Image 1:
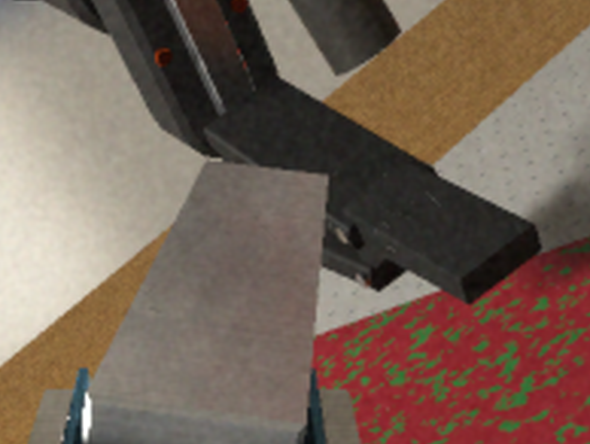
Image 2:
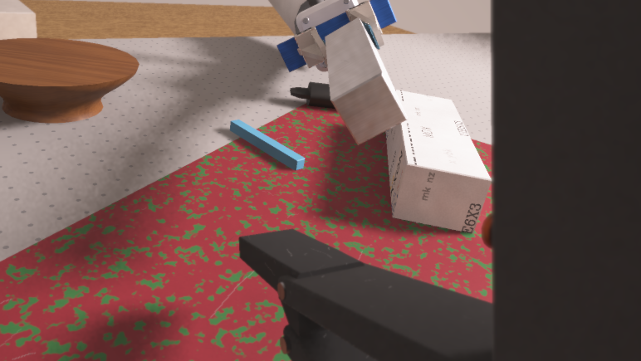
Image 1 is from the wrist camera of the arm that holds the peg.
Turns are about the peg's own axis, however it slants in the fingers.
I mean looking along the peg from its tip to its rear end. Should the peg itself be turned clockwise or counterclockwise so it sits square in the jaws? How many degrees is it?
6° clockwise
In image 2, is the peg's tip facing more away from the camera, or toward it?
Toward
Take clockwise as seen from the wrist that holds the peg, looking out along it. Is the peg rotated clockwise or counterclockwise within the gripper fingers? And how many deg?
6° clockwise
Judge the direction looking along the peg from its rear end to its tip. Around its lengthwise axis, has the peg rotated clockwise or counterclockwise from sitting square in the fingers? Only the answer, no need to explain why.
Clockwise
